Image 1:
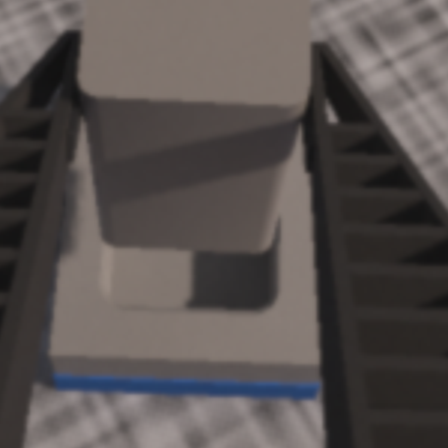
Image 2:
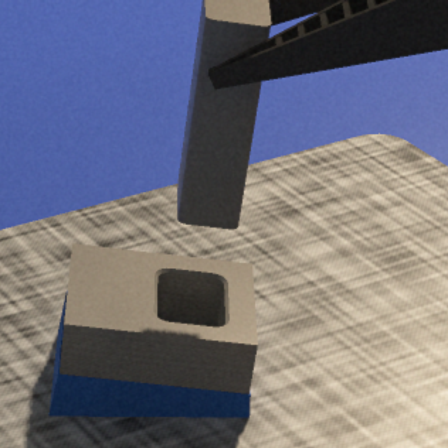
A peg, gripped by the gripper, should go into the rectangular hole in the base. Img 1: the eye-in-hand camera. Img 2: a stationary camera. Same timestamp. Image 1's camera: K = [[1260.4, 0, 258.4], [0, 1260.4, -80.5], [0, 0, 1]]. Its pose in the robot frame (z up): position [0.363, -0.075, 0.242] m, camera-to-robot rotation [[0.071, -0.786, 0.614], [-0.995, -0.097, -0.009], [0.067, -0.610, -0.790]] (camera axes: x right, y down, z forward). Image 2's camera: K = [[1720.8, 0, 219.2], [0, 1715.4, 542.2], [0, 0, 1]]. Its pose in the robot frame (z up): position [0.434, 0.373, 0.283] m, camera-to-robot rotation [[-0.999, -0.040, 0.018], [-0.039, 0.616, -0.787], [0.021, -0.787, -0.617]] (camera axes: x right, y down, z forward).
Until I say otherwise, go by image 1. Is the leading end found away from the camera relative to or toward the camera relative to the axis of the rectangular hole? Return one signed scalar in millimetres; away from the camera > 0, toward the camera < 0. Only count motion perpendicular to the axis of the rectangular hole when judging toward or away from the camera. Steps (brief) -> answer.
Image 1: leading end at x=188, y=196, rectangular hole at x=191, y=249
Image 2: leading end at x=207, y=204, rectangular hole at x=191, y=296
Let g be the gap along the axis, d the offset away from image 1's camera, and s the offset to the right in image 1
s ≈ -1.1 mm
In image 1 it looks 8.1 mm out along the axis: 0.28 g + 0.96 d + 0.01 s = 8.1
In image 2 it looks 26.4 mm out along the axis: 0.87 g - 0.03 d + 0.49 s = 26.4
Solving: g = 30.9 mm, d = -0.6 mm
So: -0.6
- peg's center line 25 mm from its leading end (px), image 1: x=191, y=138
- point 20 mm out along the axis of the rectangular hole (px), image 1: x=194, y=214
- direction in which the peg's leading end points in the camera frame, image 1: [-0.06, 0.51, 0.86]
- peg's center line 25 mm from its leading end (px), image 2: x=219, y=123
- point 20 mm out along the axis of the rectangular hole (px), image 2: x=200, y=236
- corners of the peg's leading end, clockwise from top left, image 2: x=177, y=180, x=236, y=187, x=238, y=230, x=177, y=223
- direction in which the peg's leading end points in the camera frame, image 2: [-0.14, 0.78, 0.61]
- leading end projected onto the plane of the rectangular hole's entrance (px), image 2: x=193, y=298
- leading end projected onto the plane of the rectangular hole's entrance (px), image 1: x=185, y=252
